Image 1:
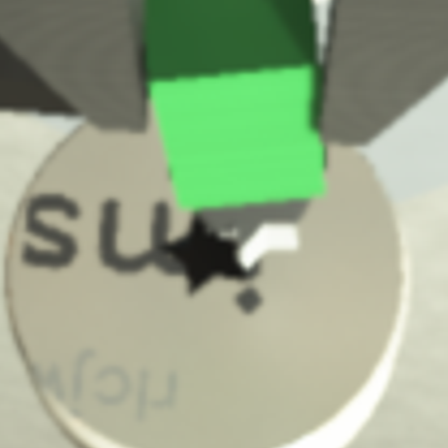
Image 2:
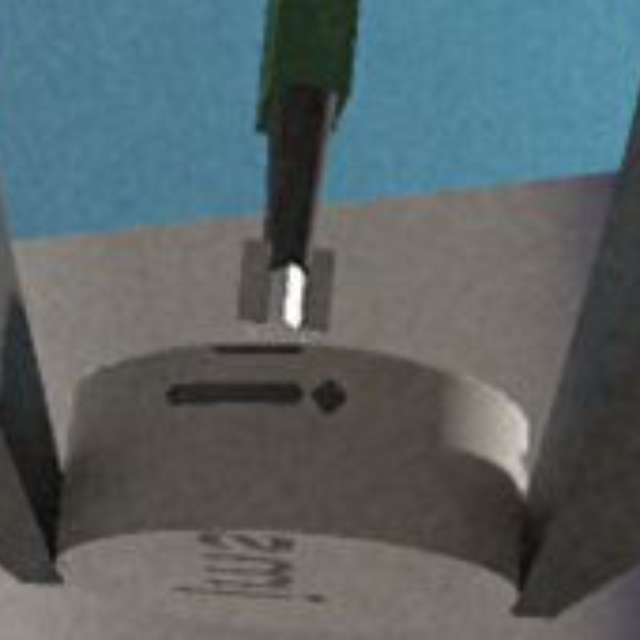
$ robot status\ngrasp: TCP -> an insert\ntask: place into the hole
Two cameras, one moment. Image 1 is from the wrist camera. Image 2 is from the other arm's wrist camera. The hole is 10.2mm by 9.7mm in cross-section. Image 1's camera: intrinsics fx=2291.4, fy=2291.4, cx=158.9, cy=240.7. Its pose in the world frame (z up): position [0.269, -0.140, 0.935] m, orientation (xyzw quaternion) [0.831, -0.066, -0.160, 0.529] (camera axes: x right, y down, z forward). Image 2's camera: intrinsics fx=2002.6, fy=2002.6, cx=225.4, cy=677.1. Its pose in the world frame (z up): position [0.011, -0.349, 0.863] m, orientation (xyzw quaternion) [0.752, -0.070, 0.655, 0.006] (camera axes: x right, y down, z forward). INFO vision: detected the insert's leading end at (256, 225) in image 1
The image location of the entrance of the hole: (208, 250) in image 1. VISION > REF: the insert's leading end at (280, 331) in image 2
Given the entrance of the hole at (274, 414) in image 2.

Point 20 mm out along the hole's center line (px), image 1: (206, 193)
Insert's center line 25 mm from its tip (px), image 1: (246, 151)
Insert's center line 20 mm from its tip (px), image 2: (299, 129)
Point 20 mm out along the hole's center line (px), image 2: (289, 207)
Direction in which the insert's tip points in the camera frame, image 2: [-0.10, 0.99, -0.12]
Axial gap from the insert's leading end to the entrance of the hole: 10 mm
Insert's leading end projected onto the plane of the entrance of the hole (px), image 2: (272, 429)
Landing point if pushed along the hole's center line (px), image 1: (254, 251)

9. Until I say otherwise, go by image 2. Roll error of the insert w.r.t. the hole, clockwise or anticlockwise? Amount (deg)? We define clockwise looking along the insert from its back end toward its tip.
9 deg anticlockwise

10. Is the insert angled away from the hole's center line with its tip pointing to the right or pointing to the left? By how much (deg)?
1 deg left

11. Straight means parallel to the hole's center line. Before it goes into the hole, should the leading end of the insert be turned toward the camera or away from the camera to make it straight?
toward

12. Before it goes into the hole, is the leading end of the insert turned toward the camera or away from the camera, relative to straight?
away

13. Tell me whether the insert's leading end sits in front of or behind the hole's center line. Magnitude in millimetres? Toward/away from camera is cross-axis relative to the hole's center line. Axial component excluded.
5 mm behind

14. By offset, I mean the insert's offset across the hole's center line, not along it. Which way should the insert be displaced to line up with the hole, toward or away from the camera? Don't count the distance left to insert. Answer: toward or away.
toward
